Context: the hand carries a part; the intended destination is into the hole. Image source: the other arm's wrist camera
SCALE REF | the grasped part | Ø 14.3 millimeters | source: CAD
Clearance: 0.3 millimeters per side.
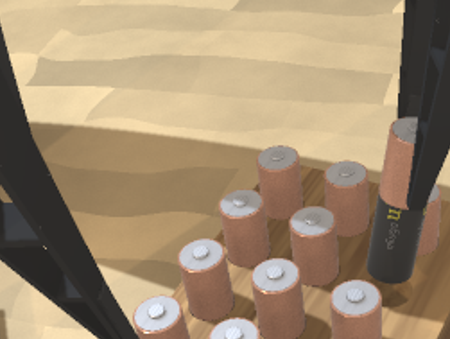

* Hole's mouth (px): (388, 290)
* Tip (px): (389, 268)
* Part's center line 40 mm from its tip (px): (410, 160)
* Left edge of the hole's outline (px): (365, 290)
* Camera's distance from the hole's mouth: 26.3 cm
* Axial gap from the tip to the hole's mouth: 10.3 mm
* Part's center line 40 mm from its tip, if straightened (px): (390, 163)
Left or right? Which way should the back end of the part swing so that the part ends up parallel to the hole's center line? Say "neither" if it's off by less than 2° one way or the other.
Left
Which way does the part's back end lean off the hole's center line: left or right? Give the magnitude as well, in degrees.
Right, 8°
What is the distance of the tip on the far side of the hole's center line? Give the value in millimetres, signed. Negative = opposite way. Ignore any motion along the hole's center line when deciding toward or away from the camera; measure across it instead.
-0.9
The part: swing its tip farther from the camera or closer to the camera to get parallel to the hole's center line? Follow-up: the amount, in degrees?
Farther, 3°
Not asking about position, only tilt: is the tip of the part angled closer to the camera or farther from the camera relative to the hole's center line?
Closer
